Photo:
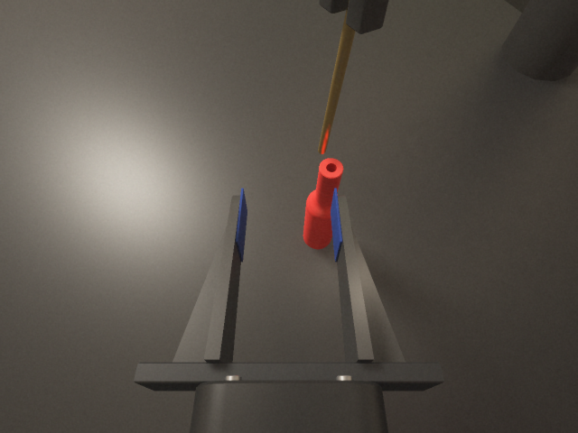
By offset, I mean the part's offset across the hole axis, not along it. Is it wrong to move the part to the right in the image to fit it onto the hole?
No
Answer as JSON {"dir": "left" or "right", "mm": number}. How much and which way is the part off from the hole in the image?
{"dir": "left", "mm": 6.4}
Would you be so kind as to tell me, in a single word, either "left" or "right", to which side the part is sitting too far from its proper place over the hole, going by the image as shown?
left
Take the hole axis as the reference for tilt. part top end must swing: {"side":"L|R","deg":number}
{"side":"L","deg":3}
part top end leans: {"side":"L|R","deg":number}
{"side":"R","deg":3}
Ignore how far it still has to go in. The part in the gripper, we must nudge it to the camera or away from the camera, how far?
To the camera, 9.3 mm.
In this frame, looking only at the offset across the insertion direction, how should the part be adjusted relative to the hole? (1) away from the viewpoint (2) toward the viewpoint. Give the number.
2
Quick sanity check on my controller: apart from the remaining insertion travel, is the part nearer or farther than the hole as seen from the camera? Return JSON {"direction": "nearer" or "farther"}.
{"direction": "farther"}
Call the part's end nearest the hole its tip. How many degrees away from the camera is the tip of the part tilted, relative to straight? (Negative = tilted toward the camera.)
4°
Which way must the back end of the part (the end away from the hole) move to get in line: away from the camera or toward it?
Away from the camera
